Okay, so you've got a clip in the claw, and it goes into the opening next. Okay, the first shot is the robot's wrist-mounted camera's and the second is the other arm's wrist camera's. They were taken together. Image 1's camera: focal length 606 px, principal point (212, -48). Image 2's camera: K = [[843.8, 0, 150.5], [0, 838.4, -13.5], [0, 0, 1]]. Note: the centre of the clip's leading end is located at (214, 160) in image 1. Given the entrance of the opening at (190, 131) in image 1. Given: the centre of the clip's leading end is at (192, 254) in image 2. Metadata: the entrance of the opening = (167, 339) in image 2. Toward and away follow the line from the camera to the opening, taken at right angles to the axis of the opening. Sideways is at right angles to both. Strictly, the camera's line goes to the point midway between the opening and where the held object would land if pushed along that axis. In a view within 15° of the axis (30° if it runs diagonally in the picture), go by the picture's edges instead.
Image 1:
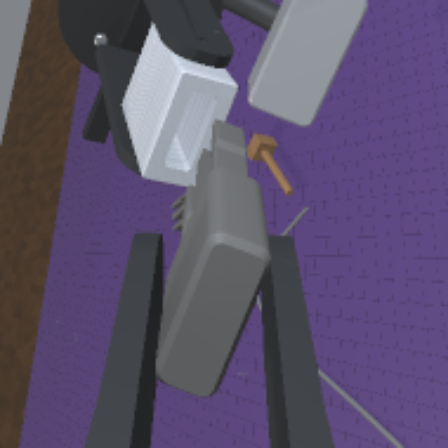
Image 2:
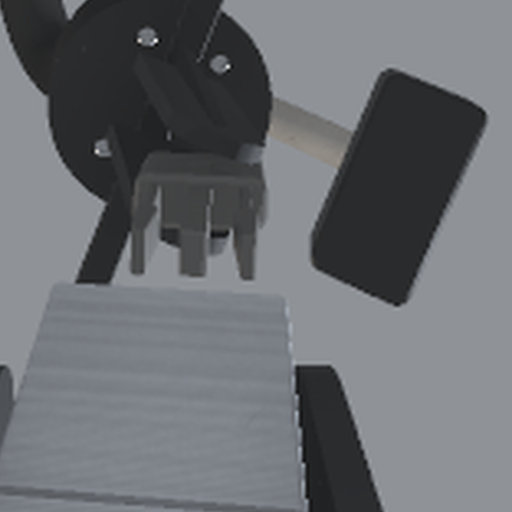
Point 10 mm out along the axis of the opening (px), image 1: (200, 152)
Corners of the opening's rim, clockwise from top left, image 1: (192, 90), (218, 97), (189, 171), (162, 166)
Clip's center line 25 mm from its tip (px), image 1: (213, 221)
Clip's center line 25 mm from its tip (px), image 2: (198, 209)
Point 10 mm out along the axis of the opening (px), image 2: (173, 289)
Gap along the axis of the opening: 17.6 mm
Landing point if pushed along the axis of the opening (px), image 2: (186, 338)
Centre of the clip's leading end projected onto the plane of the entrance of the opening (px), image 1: (195, 123)
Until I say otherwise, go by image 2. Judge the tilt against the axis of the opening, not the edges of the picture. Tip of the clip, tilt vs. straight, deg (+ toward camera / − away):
17°
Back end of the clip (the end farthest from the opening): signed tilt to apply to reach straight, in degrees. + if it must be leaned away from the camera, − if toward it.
-17°
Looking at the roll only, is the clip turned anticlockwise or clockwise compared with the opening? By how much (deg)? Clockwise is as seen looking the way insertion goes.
1° clockwise
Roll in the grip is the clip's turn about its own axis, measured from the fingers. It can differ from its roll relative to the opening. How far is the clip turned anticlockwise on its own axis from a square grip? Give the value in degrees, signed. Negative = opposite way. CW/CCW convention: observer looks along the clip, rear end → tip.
-20
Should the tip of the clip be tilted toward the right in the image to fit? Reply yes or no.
yes
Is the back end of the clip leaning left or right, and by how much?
Right, 2°
